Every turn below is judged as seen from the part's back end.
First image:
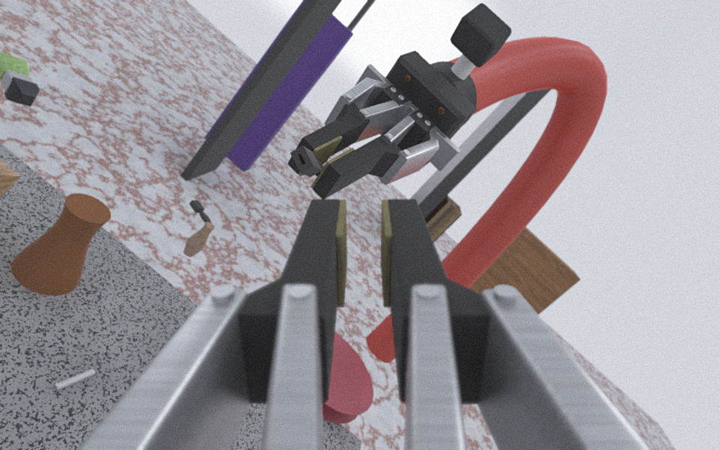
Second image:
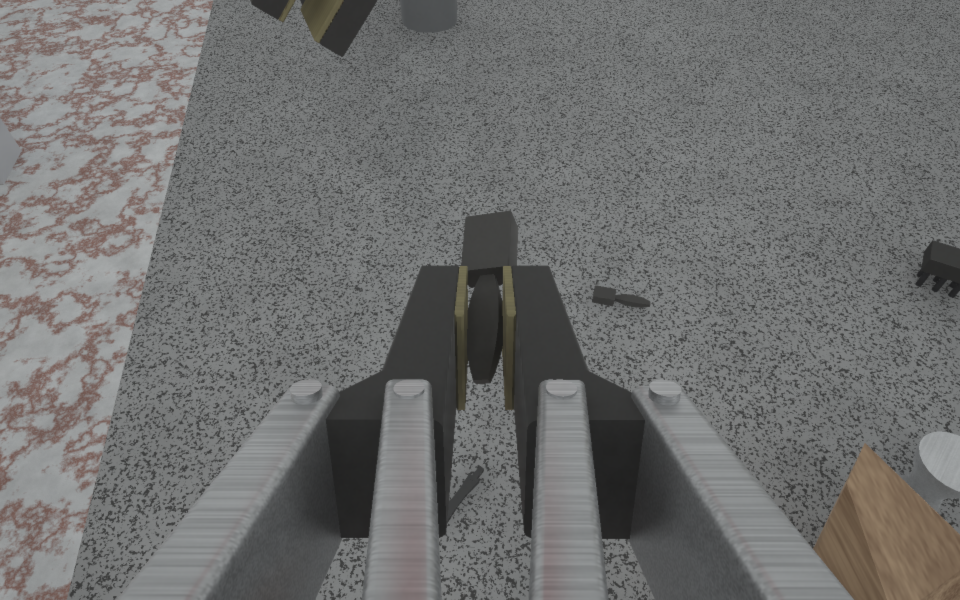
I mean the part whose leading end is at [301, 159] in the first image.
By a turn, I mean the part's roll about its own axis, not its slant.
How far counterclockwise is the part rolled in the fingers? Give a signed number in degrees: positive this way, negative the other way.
16.4
